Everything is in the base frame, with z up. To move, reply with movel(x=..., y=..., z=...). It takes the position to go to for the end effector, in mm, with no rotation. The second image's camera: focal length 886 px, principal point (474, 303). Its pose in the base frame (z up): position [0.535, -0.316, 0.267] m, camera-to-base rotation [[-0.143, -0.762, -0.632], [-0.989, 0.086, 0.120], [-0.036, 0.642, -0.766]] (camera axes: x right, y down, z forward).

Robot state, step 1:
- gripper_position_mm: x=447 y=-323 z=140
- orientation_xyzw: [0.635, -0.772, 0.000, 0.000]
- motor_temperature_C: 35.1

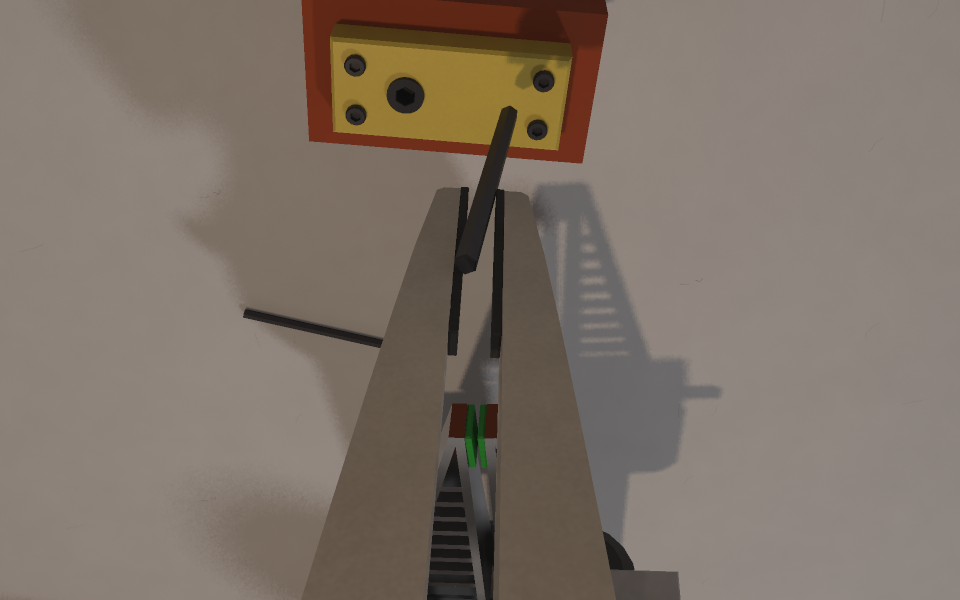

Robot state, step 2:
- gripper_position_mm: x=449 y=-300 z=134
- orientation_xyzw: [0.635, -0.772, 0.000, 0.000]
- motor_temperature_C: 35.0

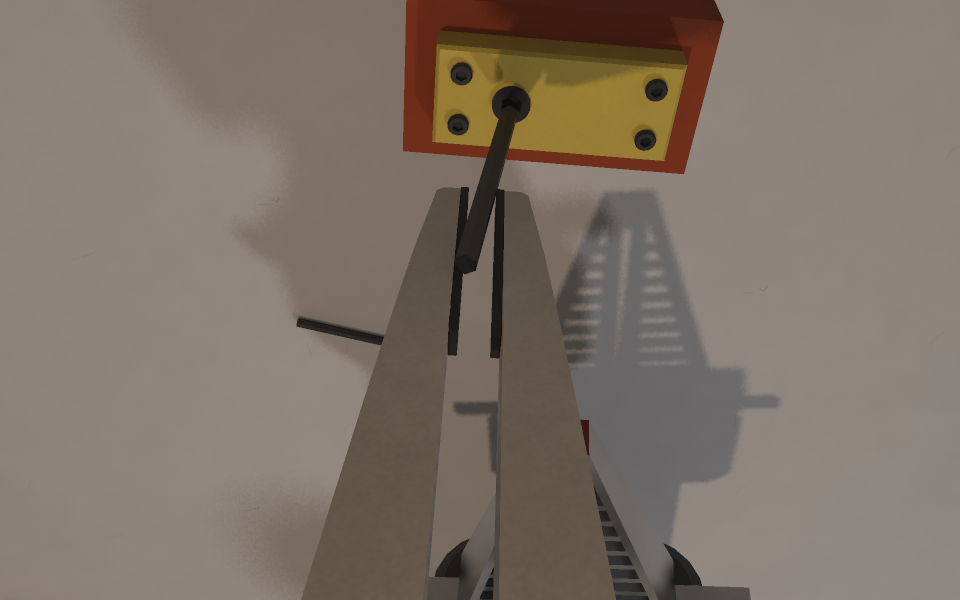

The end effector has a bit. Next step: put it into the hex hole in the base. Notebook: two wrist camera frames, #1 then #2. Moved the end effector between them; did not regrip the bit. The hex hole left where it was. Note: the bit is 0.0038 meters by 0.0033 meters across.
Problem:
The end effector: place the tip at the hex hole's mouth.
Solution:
movel(x=449, y=-300, z=130)
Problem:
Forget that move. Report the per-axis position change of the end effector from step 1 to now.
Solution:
x=2 y=23 z=-6
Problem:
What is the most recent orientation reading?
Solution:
[0.635, -0.772, 0.000, 0.000]
